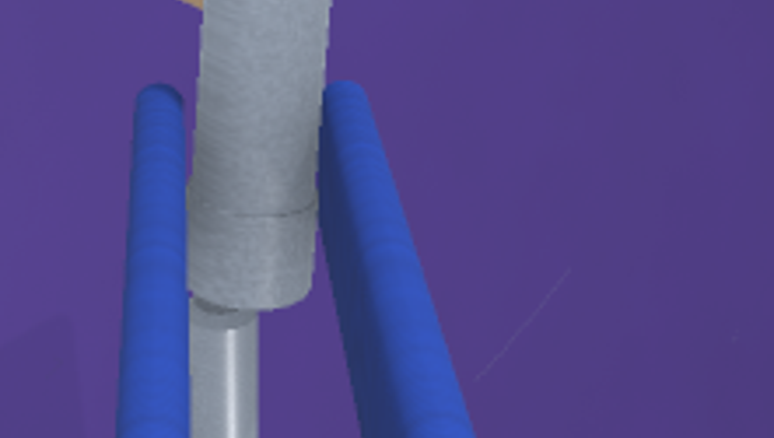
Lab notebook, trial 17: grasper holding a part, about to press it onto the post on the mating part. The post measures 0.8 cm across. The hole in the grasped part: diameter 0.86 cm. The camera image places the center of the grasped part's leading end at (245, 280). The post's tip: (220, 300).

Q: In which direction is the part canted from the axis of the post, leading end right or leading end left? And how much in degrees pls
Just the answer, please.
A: Left, 4 degrees

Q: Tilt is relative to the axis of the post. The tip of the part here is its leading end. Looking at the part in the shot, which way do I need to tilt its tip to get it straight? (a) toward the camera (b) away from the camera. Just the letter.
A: b

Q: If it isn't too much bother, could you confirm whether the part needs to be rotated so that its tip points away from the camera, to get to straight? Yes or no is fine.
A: Yes
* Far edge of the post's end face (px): (220, 286)
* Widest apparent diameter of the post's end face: 52 px
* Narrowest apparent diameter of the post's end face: 28 px
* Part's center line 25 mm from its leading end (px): (262, 56)
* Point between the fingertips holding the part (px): (250, 154)
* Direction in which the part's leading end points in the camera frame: [-0.06, 0.97, 0.23]
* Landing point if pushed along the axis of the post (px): (246, 304)
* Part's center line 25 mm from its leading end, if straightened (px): (244, 63)
